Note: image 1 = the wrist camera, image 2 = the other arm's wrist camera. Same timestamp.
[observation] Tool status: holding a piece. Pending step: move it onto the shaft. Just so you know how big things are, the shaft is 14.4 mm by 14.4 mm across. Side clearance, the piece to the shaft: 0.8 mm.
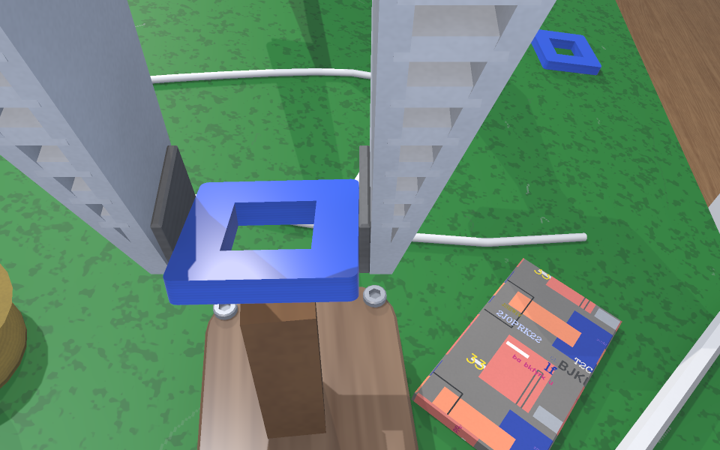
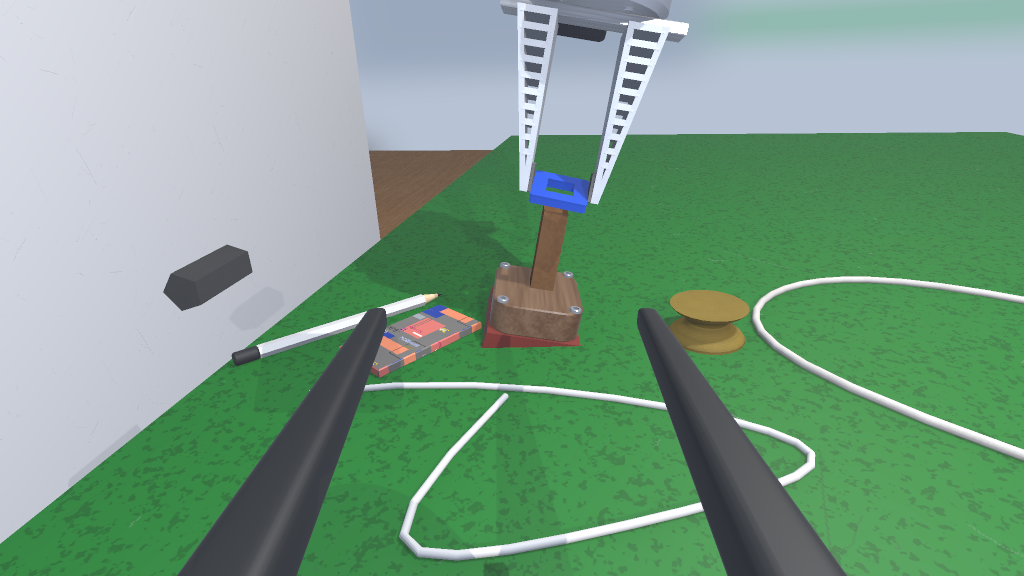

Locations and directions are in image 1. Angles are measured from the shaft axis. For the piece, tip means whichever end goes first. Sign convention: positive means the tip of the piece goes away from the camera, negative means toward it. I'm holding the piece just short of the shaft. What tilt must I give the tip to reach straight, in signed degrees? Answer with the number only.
14

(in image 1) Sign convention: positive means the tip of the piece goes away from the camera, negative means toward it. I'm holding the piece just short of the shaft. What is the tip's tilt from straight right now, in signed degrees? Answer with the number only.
-14

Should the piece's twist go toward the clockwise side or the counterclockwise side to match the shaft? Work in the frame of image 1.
counterclockwise

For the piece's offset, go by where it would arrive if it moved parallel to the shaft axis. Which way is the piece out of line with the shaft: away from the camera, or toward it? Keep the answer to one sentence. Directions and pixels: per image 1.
It is out of line away from the camera.

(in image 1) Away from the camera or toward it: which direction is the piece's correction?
Toward the camera.

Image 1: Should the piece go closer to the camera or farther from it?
Closer
